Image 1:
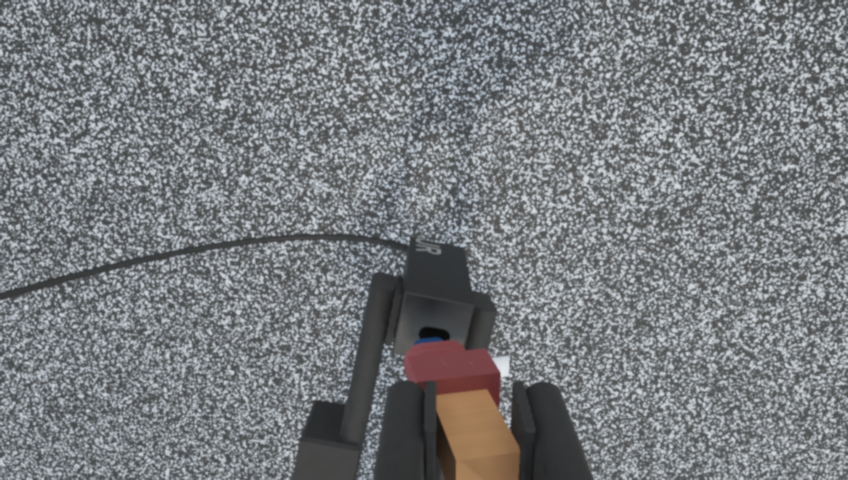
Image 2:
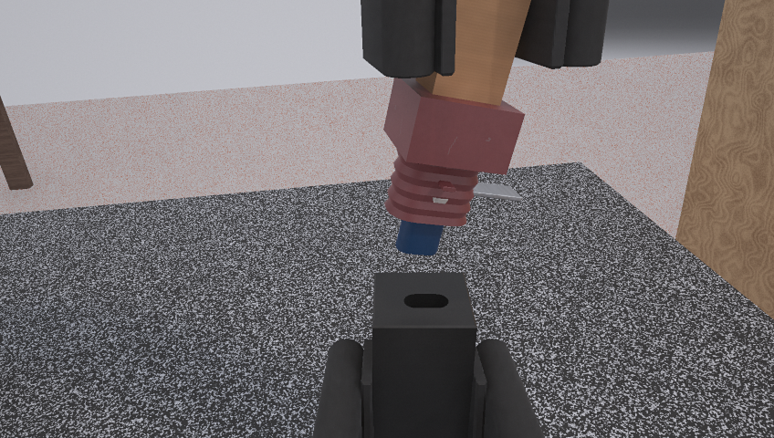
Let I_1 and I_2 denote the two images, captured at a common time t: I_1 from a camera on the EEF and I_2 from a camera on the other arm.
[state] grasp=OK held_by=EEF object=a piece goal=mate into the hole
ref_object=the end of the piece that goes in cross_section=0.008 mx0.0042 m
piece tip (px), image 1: [428, 345]
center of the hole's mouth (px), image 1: [434, 335]
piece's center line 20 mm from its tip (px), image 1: [447, 388]
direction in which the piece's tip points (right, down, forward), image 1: [-0.20, -0.31, 0.93]
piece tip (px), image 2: [415, 249]
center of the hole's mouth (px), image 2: [426, 300]
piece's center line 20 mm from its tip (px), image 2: [442, 147]
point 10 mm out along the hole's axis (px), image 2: [427, 254]
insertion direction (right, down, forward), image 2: [0.00, 0.90, 0.44]
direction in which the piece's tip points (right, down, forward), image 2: [-0.20, 0.90, 0.40]
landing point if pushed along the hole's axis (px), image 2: [414, 294]
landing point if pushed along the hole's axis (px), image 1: [428, 327]
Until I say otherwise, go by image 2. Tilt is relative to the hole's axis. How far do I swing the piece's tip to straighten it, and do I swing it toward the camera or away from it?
3°, away from the camera
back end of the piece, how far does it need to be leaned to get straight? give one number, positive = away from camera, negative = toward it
-3°
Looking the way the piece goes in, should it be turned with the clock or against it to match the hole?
With it
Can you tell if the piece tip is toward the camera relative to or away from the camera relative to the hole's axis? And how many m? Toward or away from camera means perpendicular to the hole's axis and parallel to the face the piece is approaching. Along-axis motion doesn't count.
0.0019 m away
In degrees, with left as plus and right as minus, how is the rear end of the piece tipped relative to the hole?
-12°
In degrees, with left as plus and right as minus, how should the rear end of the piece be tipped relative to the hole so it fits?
+12°
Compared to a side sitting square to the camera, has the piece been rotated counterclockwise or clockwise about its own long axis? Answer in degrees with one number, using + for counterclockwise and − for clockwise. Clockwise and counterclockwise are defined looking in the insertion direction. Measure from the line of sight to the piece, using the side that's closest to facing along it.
22
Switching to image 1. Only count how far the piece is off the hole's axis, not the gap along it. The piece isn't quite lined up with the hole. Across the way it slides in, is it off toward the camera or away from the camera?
toward
